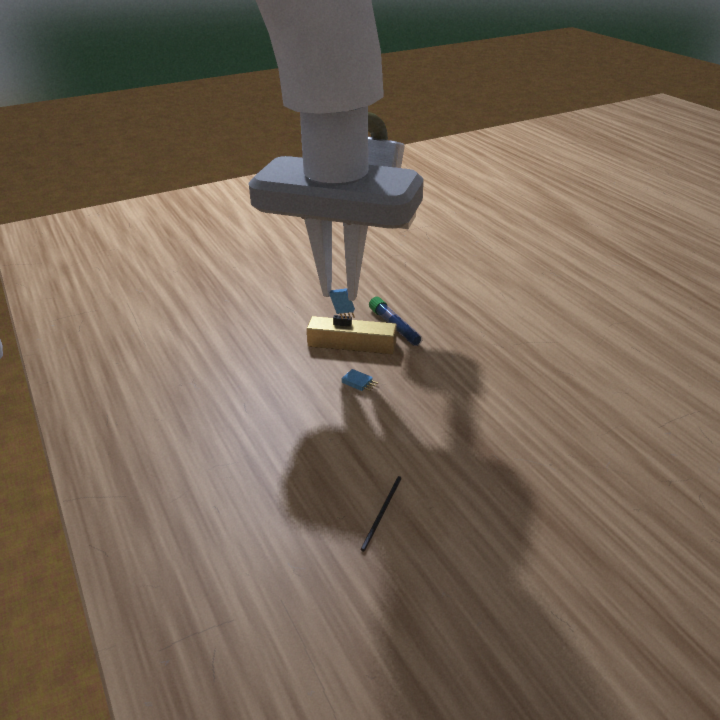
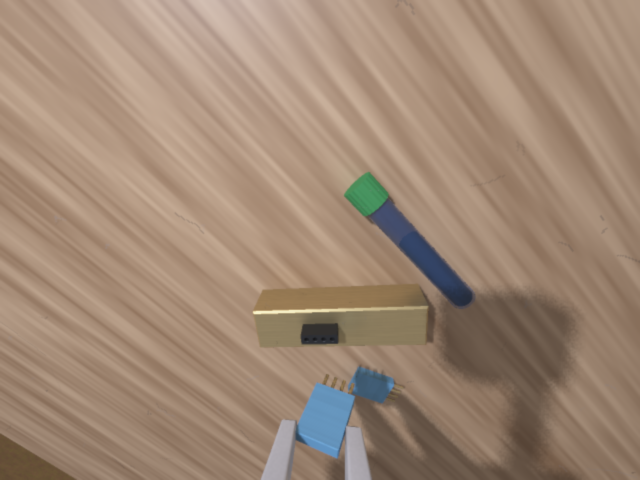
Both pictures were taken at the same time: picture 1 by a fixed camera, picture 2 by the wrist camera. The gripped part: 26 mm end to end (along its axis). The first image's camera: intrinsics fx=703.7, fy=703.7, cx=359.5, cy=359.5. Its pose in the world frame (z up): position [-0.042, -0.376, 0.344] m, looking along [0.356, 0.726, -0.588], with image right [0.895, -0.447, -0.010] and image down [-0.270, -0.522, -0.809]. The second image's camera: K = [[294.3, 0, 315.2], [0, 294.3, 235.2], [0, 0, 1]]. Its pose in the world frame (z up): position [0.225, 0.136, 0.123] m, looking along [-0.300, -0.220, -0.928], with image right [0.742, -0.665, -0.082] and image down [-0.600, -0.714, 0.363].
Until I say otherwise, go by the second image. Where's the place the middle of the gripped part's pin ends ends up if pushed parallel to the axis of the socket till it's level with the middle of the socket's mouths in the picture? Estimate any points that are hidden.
(340, 364)
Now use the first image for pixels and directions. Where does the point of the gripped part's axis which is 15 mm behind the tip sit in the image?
(342, 302)
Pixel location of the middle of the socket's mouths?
(342, 317)
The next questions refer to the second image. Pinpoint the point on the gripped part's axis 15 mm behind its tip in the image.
(327, 413)
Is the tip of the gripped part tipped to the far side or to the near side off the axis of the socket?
Near side
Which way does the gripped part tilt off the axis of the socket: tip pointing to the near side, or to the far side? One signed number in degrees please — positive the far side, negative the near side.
-3
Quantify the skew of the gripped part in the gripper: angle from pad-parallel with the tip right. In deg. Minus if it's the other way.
17
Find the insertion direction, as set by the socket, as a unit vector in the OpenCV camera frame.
[0.08, -0.36, 0.93]
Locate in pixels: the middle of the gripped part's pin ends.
(340, 379)
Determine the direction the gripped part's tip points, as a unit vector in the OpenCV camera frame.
[0.37, -0.37, 0.85]
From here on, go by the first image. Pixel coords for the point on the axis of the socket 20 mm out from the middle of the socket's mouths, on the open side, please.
(341, 296)
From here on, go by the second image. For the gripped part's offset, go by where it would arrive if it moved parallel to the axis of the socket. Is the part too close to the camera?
No.
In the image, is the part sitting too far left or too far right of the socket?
Right
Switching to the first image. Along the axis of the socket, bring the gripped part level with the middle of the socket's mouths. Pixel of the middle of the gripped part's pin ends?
(348, 326)
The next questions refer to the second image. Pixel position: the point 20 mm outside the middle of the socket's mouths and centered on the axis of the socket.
(315, 379)
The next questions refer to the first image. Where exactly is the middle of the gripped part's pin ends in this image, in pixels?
(348, 318)
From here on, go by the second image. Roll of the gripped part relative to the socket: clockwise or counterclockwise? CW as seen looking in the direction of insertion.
Clockwise
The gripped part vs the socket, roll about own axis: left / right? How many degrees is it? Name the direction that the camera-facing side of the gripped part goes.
8° right
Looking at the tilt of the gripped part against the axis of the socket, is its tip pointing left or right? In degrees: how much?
17° right
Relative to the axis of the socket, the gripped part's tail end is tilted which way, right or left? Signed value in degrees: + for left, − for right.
17
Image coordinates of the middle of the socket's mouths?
(319, 339)
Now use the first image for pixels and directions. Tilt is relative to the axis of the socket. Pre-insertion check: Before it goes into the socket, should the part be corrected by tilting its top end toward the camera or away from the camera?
Its top end should be tilted 3° toward the camera.
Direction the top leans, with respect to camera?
Away from the camera.
